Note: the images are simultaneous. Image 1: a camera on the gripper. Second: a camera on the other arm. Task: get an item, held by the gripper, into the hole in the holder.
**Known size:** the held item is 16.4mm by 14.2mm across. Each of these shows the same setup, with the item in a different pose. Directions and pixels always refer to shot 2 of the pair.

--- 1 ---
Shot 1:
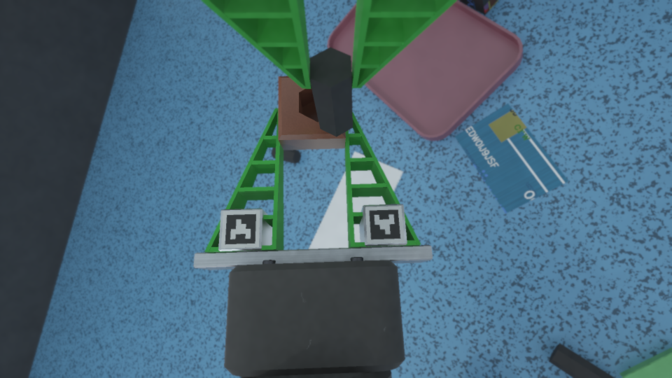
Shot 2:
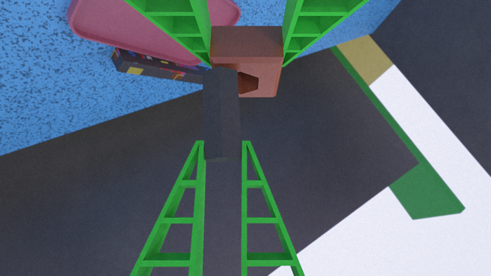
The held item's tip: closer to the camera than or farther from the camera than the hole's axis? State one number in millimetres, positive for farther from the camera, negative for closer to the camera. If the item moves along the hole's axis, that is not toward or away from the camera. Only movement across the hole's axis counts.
-8.9
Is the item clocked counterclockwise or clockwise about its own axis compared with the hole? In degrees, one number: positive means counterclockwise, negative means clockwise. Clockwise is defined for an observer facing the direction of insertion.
-1
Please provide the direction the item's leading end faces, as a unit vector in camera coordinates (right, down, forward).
[-0.06, -0.98, 0.21]
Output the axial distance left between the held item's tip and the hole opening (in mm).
2.1 mm

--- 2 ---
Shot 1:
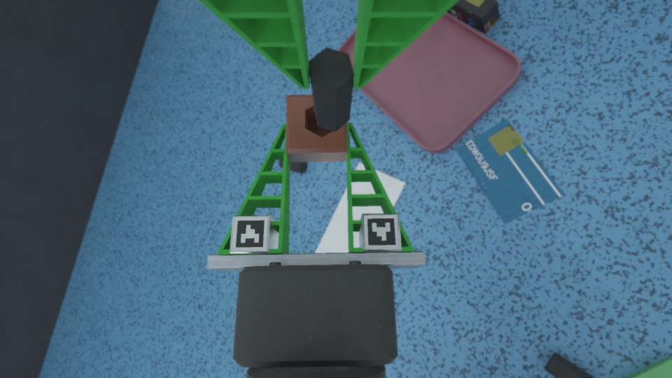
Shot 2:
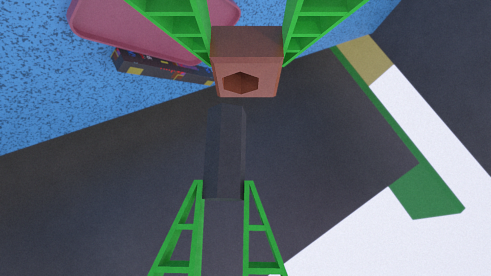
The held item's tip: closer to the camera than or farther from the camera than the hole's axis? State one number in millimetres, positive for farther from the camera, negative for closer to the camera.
-4.9
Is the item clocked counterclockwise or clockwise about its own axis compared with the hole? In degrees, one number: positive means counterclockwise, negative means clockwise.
+12
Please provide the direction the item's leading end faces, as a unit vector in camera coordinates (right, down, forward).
[0.02, -0.95, 0.32]
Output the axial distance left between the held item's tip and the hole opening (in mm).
16.9 mm
